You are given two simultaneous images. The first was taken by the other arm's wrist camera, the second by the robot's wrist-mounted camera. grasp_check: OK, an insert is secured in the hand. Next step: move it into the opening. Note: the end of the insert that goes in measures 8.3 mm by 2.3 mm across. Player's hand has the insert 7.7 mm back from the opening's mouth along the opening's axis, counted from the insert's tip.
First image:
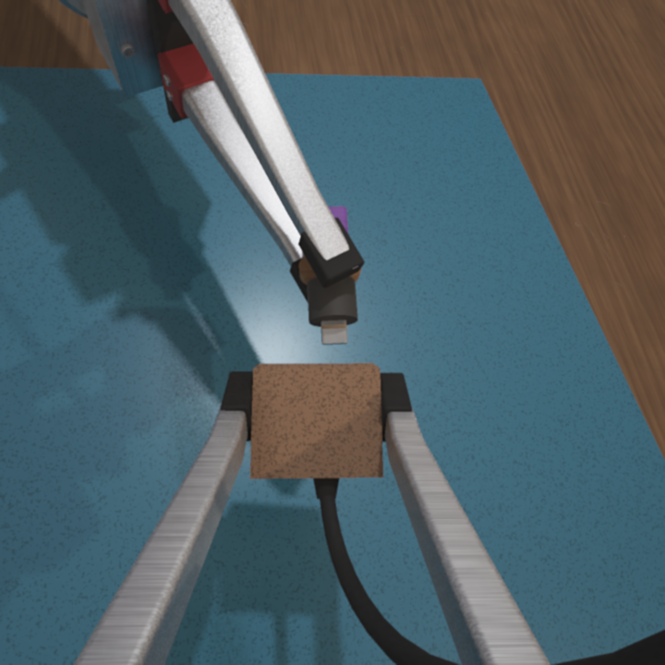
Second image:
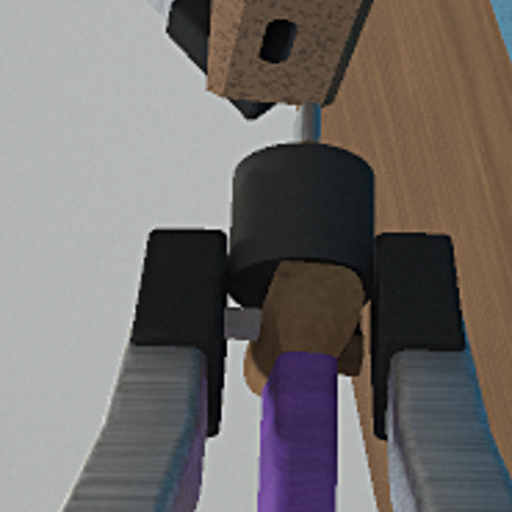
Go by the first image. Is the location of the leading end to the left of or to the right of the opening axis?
right

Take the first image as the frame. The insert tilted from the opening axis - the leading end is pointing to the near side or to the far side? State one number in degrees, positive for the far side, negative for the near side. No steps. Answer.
0

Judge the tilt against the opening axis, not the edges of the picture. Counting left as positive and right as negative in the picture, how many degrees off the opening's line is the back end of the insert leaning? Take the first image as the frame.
3°

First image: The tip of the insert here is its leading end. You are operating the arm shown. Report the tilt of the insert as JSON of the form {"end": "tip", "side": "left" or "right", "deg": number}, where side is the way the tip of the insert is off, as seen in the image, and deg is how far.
{"end": "tip", "side": "right", "deg": 3}

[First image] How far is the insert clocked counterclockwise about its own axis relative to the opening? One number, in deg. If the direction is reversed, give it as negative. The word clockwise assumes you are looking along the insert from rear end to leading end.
-1

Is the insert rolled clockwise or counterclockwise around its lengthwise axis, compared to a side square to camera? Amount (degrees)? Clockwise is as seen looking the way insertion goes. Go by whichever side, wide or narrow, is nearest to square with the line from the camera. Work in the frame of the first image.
3° counterclockwise

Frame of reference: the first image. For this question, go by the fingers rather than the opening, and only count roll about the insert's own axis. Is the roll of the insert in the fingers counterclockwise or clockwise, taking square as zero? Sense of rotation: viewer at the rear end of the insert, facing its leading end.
clockwise

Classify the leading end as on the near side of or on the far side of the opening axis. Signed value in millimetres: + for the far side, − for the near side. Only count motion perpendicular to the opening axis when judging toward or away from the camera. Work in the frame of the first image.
3.9

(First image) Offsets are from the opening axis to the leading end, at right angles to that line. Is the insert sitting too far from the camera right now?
Yes
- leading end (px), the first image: [334, 343]
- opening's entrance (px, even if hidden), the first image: [325, 365]
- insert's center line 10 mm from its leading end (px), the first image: [332, 313]
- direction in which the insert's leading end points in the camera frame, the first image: [0.06, 0.97, -0.23]
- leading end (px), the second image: [305, 120]
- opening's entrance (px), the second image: [278, 41]
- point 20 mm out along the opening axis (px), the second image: [271, 207]
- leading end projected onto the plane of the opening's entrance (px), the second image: [307, 59]
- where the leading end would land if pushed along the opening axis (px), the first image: [335, 367]

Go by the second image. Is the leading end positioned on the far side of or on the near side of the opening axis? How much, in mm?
3.6 mm to the far side

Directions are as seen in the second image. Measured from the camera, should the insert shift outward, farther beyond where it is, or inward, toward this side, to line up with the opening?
Inward
